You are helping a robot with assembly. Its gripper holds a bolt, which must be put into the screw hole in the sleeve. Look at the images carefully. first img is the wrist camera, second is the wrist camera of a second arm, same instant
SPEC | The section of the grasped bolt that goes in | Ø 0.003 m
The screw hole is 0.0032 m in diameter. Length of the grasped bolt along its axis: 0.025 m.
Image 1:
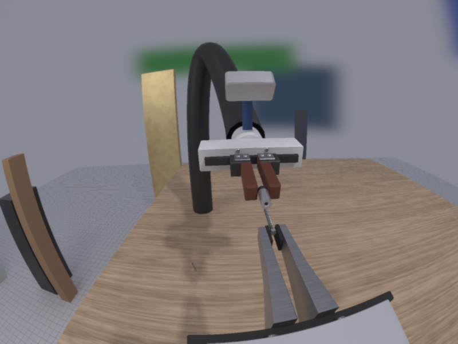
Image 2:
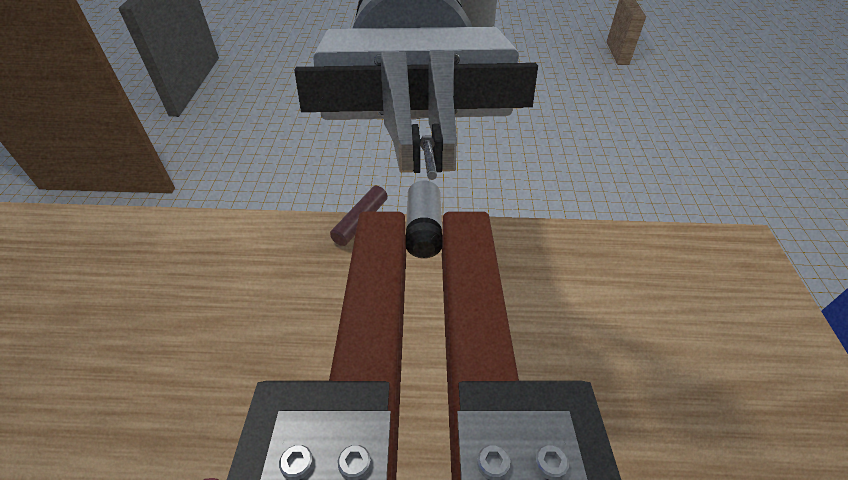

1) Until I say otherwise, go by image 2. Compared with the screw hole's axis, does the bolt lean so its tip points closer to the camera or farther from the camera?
closer

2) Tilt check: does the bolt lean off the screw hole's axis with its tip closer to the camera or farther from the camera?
closer

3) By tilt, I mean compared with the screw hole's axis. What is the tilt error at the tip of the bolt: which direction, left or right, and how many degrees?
Right, 3.3°

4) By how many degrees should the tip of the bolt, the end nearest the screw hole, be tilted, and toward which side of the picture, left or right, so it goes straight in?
3.3° to the left
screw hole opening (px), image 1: [266, 204]
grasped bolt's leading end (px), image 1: [265, 209]
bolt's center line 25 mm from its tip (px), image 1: [273, 233]
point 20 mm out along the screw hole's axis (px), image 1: [271, 220]
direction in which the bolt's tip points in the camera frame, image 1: [-0.08, -0.51, 0.86]
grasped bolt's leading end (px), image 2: [432, 175]
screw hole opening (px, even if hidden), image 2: [424, 194]
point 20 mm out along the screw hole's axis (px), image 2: [424, 158]
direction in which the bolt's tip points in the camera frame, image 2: [0.06, 0.57, -0.82]
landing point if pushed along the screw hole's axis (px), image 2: [432, 191]
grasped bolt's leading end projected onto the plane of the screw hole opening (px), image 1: [263, 203]

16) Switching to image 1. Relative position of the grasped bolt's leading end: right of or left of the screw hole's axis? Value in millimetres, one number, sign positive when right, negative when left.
-2.0

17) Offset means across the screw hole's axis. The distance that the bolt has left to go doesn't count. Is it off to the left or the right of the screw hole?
left
